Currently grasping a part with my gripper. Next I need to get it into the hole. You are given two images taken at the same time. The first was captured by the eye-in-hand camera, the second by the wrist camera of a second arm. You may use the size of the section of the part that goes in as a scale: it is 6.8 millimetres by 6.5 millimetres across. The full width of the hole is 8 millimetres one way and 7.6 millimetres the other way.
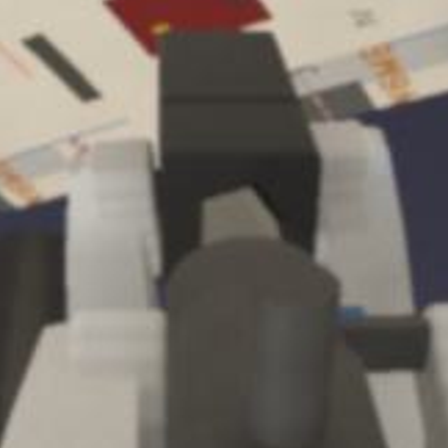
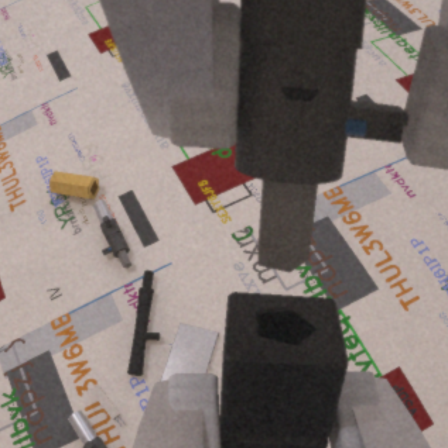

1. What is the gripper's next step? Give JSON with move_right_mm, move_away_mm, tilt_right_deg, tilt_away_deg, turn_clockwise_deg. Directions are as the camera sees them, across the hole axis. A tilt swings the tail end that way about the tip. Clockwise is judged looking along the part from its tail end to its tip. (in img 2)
{"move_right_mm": 1.5, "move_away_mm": -3.8, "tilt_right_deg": 0, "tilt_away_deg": 0, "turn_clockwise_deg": 0}
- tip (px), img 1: (235, 220)
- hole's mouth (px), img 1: (240, 222)
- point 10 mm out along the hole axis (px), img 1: (249, 274)
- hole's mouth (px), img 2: (284, 324)
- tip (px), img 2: (280, 259)
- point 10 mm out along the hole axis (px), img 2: (293, 255)
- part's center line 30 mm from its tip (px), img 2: (300, 14)
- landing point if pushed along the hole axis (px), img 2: (275, 306)
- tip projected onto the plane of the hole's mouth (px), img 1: (229, 185)
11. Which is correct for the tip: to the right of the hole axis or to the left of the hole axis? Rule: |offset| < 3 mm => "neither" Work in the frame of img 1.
neither
